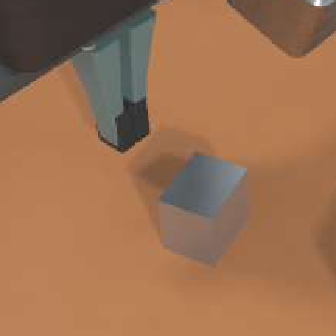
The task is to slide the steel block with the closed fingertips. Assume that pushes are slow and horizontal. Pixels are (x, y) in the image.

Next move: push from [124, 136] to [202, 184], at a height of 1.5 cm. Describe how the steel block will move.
It slides, and turns clockwise by about 20° (seen from above).

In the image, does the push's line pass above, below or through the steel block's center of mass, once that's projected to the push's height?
Above it

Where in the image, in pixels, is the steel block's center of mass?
[205, 209]
